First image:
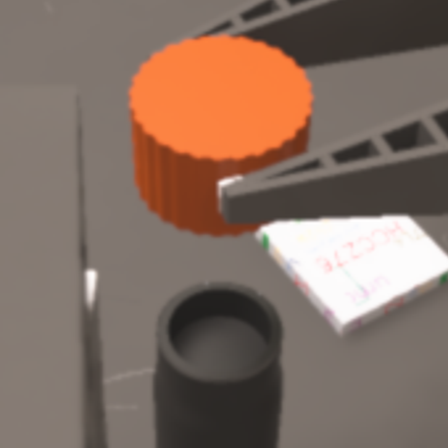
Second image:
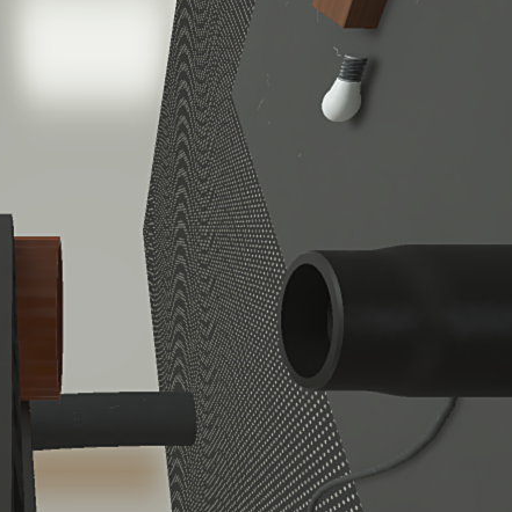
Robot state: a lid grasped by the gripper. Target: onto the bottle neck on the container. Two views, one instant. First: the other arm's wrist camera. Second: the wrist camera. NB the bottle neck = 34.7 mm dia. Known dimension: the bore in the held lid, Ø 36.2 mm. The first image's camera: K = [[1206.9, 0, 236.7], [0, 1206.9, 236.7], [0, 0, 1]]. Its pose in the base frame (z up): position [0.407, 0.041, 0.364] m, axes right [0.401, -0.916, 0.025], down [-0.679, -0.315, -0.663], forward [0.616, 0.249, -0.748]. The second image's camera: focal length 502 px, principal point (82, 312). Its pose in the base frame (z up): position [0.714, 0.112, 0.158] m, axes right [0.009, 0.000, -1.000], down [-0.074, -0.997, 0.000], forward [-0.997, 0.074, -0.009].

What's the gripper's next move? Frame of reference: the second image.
Shift the lid 1 mm toward the bottom of the picture. Then push it straight on.
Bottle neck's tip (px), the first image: (219, 328)
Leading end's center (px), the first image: (220, 173)
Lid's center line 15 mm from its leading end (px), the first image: (220, 126)
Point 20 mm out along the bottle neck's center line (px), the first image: (220, 282)
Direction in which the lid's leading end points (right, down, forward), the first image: [-0.02, 0.66, 0.75]
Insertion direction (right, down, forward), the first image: [-0.03, 0.66, 0.75]
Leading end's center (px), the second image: (60, 318)
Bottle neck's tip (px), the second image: (303, 320)
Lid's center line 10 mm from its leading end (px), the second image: (20, 318)
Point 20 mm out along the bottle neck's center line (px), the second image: (223, 320)
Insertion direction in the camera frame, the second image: [1.00, 0.00, 0.01]
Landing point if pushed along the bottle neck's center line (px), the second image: (303, 318)
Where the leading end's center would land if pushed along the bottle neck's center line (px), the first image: (216, 329)
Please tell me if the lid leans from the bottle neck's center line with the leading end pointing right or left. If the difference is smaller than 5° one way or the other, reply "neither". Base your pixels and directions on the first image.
neither
